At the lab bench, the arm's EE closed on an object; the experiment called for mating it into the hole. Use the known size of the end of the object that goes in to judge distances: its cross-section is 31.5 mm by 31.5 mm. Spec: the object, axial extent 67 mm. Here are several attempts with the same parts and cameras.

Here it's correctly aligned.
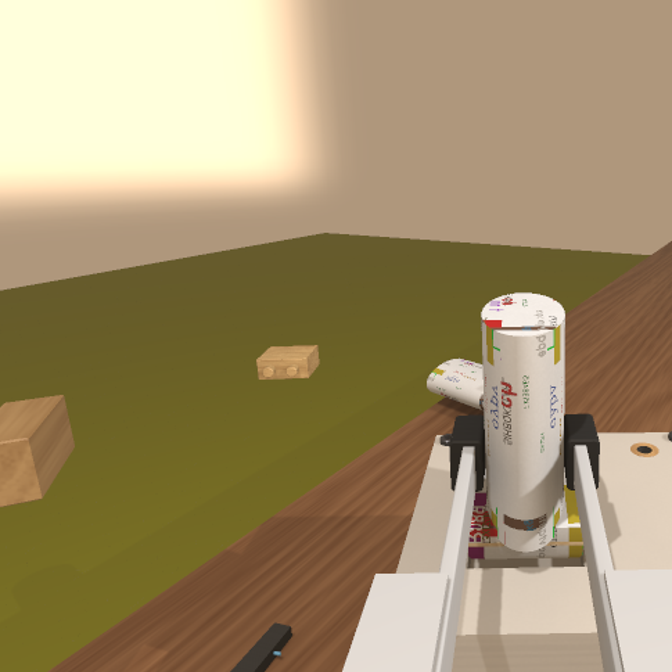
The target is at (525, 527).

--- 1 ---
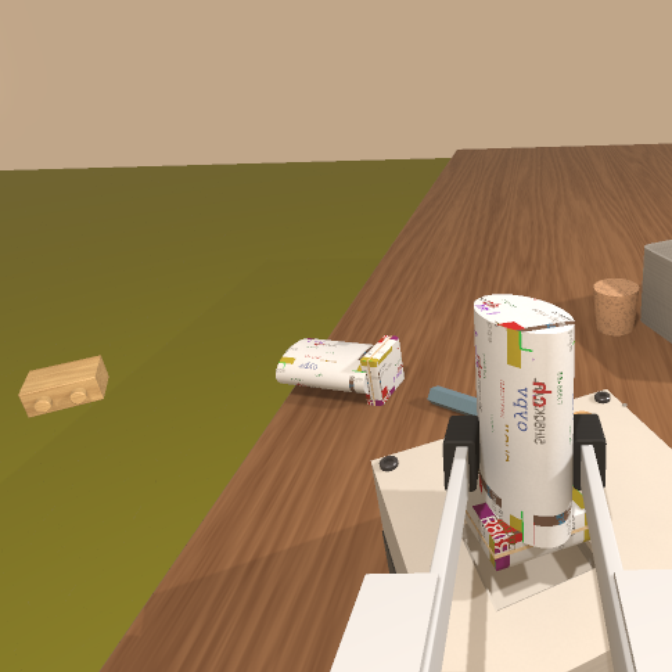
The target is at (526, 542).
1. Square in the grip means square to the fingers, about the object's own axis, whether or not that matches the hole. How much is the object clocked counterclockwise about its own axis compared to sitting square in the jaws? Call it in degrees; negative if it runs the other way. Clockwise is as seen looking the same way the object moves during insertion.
25
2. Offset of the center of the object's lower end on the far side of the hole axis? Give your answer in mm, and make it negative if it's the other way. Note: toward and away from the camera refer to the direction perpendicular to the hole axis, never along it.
2
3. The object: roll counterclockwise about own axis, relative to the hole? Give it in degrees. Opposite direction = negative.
1

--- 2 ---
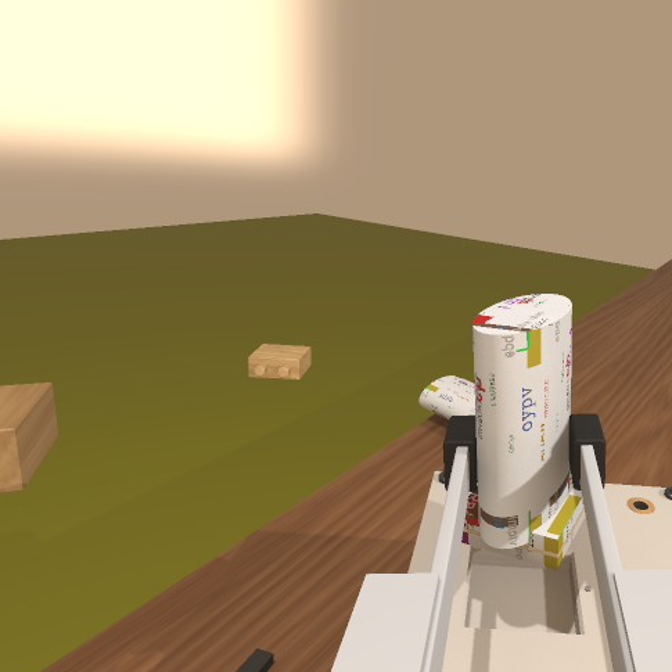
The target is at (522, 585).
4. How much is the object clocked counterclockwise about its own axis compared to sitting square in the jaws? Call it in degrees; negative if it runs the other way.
-24
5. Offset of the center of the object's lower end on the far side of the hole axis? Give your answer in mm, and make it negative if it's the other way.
3
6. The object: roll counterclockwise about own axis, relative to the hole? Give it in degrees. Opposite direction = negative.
-24

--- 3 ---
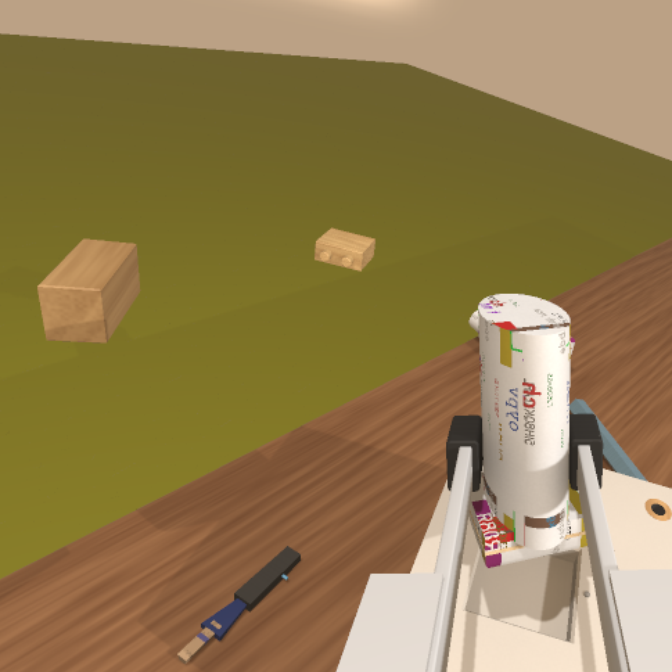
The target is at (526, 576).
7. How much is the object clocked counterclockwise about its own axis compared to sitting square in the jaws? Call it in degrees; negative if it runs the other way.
17
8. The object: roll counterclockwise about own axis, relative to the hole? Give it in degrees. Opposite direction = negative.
25

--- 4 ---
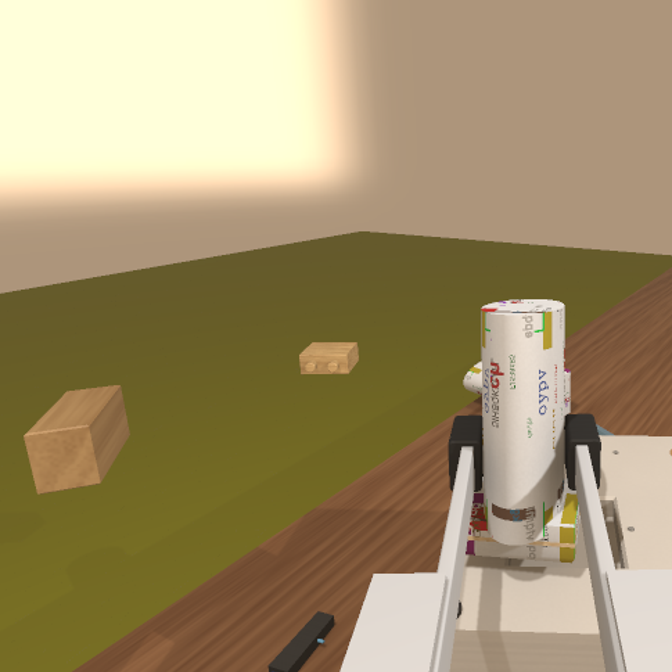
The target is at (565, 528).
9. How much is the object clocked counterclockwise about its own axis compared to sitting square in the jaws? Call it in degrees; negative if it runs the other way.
-9
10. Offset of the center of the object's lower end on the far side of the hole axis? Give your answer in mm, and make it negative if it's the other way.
-6
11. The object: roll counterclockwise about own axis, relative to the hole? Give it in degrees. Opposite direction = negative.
-6

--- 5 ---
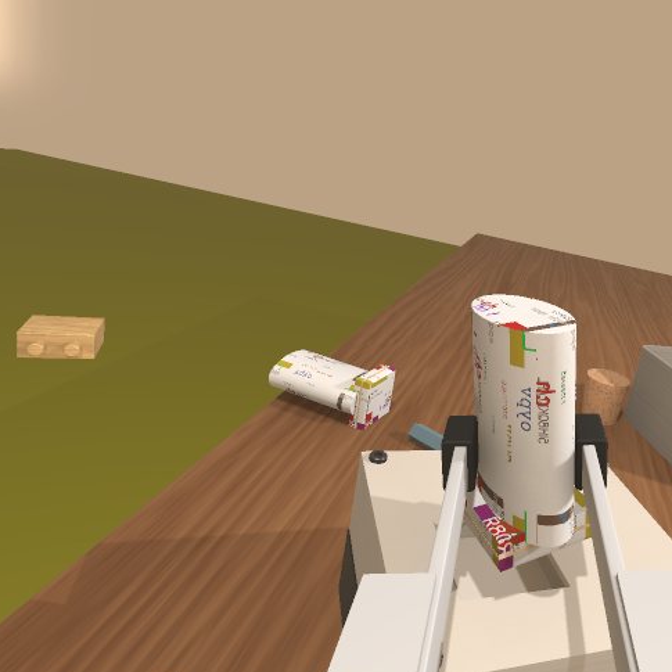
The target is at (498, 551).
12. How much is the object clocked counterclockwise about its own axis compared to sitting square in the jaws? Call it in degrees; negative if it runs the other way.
28
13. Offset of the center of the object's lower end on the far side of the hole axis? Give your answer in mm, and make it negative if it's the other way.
-2
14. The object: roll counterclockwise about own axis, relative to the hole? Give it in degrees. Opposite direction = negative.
7

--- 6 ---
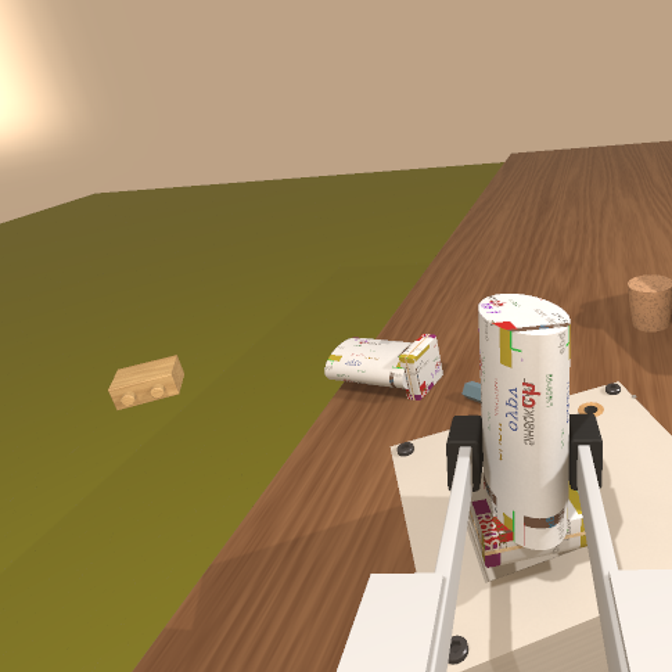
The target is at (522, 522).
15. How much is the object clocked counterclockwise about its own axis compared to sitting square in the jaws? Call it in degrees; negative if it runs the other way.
16
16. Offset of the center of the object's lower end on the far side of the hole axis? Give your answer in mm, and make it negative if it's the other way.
-9
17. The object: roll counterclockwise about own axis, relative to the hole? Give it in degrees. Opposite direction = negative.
-2

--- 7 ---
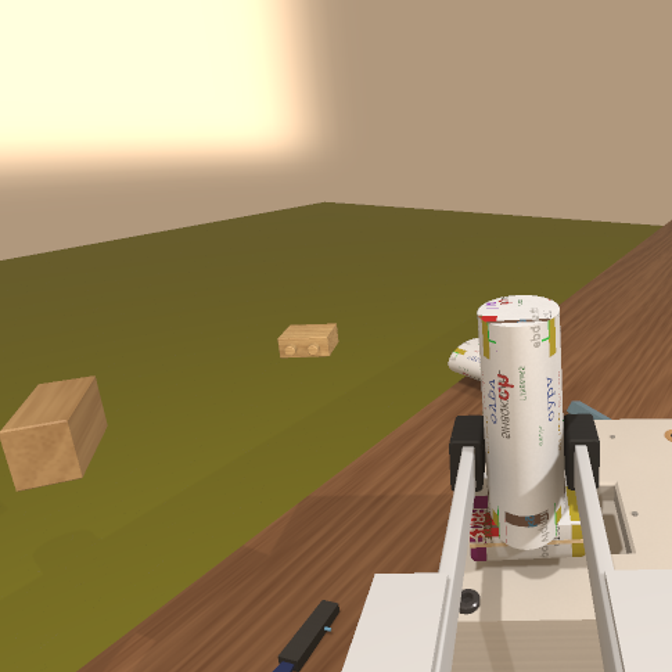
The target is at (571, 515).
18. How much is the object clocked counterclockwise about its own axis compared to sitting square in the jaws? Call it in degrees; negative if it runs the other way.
0
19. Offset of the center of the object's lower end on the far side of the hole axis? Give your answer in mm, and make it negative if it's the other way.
-9
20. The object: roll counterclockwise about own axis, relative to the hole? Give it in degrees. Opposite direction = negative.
0
